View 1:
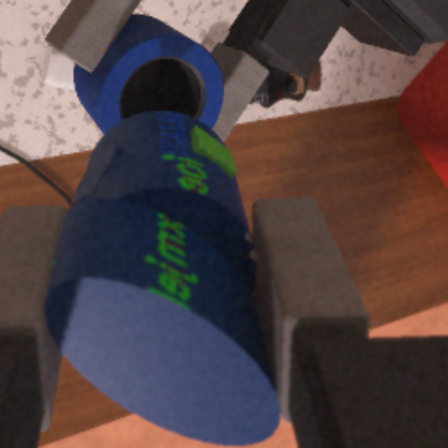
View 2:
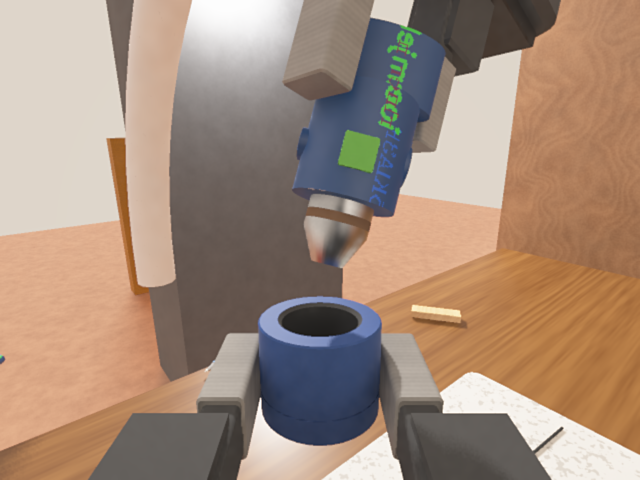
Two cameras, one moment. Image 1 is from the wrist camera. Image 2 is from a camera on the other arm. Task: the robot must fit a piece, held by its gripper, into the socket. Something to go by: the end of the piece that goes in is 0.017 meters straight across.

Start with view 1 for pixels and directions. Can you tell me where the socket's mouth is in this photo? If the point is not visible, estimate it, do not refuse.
[163, 100]
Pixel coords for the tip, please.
[159, 141]
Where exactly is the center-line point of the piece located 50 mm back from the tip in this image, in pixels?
[163, 301]
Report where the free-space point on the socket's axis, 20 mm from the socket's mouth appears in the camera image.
[199, 133]
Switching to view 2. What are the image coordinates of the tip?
[327, 264]
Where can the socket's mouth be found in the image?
[319, 317]
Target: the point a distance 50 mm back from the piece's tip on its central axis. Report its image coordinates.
[373, 80]
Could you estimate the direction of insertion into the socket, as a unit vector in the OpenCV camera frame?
[0.00, 0.98, 0.20]
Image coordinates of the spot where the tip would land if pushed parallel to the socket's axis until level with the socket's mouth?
[326, 307]
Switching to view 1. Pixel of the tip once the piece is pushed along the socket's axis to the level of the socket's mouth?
[140, 121]
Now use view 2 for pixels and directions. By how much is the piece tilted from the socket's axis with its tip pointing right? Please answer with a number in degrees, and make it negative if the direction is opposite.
-14
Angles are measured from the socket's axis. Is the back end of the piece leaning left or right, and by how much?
Right, 14°
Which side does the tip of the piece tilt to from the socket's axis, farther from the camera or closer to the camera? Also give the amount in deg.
Closer, 14°
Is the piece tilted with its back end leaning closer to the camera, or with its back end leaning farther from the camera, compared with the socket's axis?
Farther
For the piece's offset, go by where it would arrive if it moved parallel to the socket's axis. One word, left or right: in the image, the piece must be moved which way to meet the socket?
left
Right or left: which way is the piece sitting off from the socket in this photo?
right
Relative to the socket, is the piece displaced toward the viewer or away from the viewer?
Away from the viewer
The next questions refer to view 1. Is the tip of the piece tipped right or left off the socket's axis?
Right
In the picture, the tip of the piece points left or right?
right
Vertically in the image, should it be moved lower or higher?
Higher
